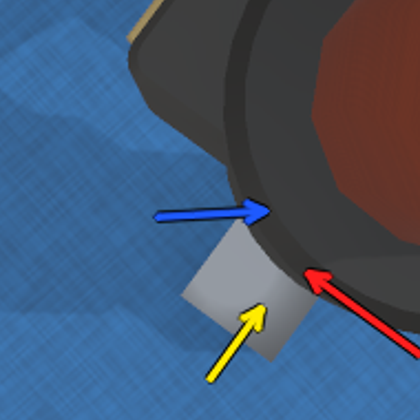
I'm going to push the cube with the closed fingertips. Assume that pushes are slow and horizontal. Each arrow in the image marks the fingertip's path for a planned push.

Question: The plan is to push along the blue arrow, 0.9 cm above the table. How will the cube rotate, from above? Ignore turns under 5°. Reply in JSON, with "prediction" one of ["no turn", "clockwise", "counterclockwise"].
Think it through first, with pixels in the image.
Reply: The push goes from (158, 217) to (264, 211).
In the image, it goes mostly right.
The center of mass is at (257, 282).
The push's line passes above the center of mass.
Pushing right, above the center of mass, turns it clockwise.
Answer: {"prediction": "clockwise"}
